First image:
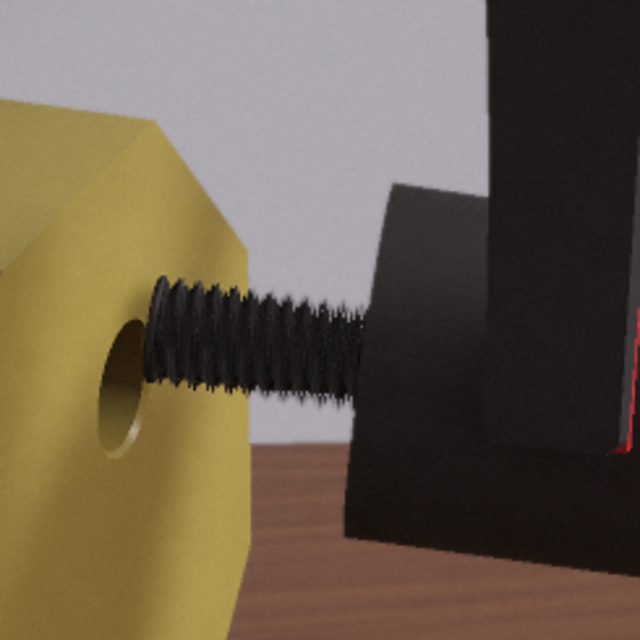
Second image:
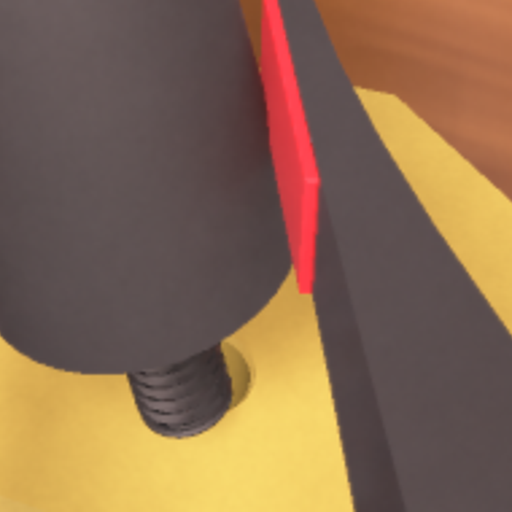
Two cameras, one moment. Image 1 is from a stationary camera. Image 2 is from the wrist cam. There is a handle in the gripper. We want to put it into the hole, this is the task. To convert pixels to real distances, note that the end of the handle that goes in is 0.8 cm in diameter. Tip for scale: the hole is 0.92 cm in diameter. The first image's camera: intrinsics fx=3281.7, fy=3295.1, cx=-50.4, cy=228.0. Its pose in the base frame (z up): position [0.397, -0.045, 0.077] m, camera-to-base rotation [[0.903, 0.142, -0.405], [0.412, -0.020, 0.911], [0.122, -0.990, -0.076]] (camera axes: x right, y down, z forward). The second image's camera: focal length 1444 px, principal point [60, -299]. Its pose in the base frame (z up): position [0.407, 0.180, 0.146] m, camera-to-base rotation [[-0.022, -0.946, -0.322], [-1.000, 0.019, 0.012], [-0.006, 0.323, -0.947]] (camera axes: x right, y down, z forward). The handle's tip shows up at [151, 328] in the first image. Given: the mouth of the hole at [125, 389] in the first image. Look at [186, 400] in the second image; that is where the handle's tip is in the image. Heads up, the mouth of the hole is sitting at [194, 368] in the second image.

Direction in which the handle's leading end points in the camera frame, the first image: [-0.98, -0.13, 0.18]
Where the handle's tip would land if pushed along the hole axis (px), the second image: [186, 410]
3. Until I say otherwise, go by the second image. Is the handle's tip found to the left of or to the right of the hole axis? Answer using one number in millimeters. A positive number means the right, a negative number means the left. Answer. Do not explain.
-1
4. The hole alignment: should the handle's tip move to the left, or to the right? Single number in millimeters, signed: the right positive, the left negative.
1
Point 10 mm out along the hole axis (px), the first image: [258, 412]
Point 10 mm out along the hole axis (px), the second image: [195, 270]
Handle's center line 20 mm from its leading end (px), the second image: [124, 198]
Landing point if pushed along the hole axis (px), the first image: [138, 326]
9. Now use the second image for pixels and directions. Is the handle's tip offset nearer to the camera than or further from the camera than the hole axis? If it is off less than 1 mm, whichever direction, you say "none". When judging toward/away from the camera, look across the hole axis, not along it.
Nearer
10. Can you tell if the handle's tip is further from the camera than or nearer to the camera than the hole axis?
Nearer
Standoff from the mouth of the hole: 1 mm
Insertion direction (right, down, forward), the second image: [0.02, 0.95, 0.32]
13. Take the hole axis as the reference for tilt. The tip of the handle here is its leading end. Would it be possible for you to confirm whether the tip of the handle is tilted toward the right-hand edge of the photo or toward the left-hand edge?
It is tilted toward the right-hand edge.
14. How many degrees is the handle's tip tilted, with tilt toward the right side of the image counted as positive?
13.8°
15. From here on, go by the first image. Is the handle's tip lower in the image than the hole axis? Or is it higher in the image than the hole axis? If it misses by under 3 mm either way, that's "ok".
Higher
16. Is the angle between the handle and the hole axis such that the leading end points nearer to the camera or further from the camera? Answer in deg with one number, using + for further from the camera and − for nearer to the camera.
-13.7
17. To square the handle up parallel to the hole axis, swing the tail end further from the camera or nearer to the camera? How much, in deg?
13.7° nearer
